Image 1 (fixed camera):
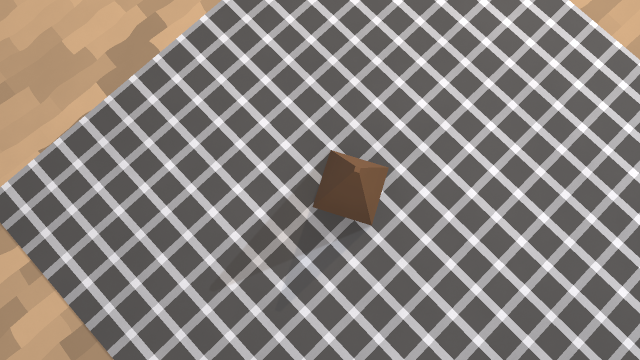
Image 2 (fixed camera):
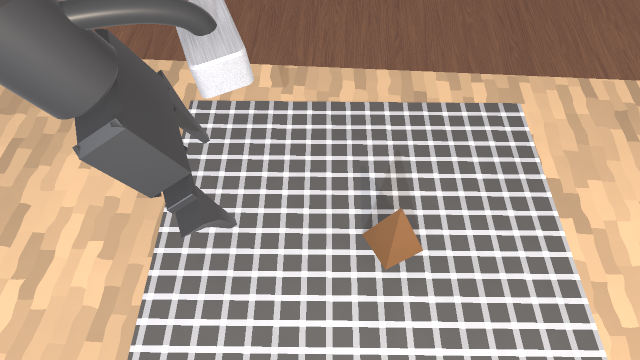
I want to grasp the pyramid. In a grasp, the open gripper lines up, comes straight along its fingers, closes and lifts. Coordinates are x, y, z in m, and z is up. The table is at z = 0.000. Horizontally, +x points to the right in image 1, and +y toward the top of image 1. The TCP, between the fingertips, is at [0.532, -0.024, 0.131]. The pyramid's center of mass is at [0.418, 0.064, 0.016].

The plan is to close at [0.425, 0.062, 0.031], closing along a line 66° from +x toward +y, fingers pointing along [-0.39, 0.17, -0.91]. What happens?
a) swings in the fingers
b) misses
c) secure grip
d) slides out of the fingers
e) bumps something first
c
